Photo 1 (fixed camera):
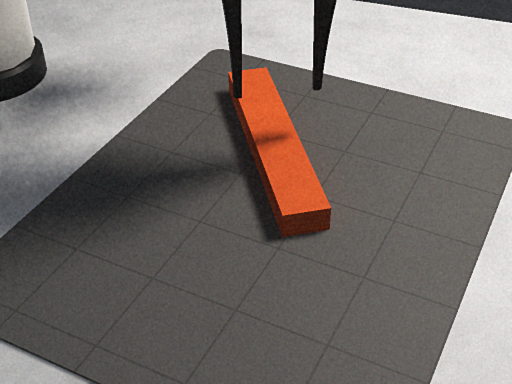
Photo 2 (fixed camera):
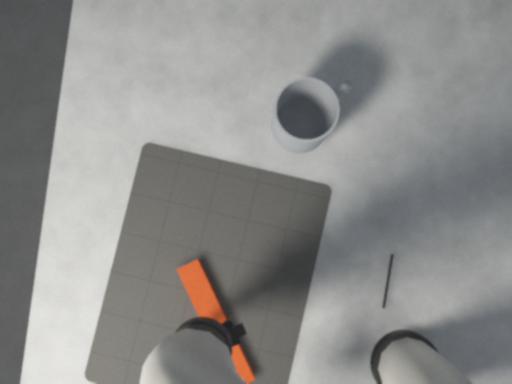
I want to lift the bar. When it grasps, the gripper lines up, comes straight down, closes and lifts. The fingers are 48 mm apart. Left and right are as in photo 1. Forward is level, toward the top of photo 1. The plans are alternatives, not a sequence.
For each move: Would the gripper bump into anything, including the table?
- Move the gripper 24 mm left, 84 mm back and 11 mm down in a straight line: No
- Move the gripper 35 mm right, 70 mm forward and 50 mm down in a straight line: Yes
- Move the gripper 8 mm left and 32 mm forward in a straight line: No
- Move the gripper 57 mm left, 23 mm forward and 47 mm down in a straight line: Yes
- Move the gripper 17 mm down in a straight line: No
